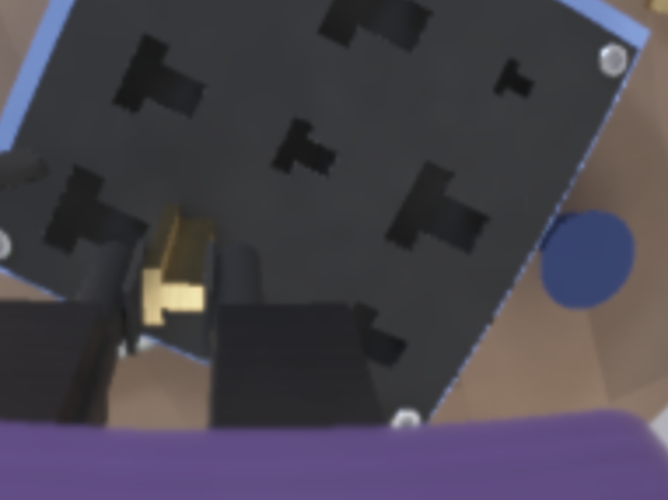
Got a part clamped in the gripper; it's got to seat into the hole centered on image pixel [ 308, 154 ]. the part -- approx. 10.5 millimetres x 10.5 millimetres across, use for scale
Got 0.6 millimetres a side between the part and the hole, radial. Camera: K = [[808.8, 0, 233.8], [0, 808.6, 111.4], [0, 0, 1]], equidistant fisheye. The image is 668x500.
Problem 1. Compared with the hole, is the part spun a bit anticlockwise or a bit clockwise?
anticlockwise

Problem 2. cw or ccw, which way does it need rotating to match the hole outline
cw

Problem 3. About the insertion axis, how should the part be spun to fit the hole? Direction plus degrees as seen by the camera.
CW 25.8°

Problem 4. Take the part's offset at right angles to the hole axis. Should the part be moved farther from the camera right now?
No

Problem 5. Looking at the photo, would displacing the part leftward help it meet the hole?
No
